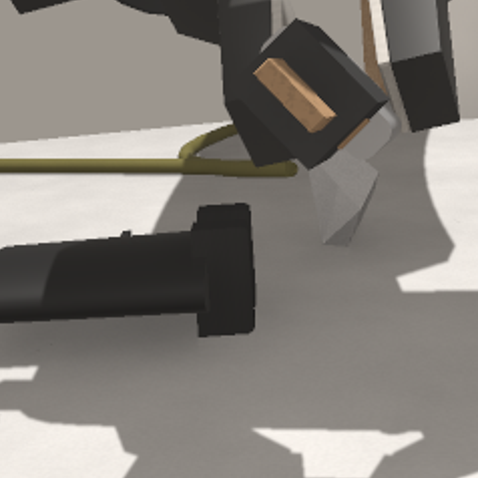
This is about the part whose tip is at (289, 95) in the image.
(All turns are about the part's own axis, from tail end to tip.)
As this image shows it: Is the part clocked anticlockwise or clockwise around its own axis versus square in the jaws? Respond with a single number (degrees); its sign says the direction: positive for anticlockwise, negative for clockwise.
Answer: 31
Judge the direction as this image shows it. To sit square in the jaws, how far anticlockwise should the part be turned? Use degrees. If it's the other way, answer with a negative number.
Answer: -31
